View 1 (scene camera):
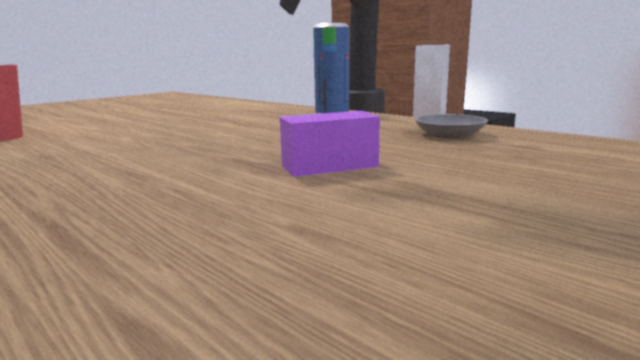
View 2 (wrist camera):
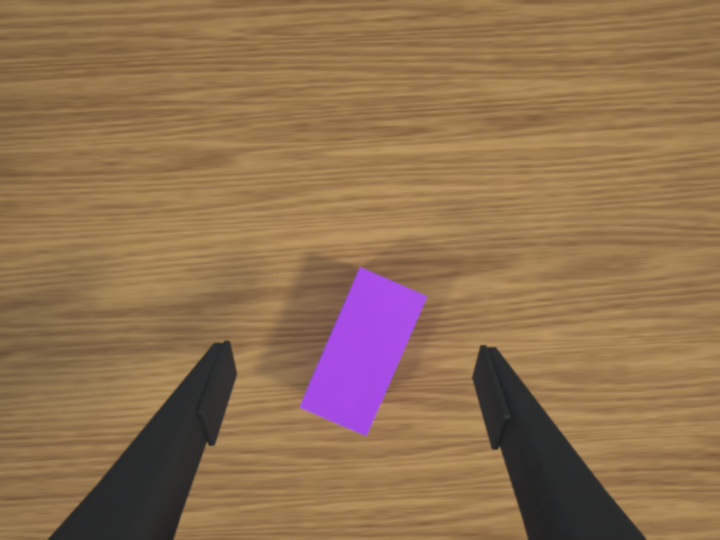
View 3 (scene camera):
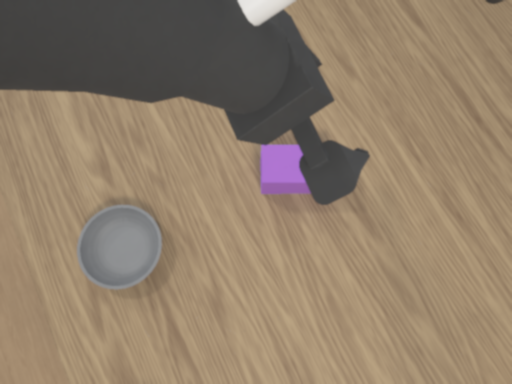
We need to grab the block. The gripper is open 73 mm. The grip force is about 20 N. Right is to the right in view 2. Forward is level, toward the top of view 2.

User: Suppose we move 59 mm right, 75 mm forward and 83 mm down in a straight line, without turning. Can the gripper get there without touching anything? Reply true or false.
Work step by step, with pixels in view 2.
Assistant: Path of the gripper's tip: (355, 358) to (472, 173)
Height above the table: 132 mm to 48 mm
Nothing is in the way.
Answer: true
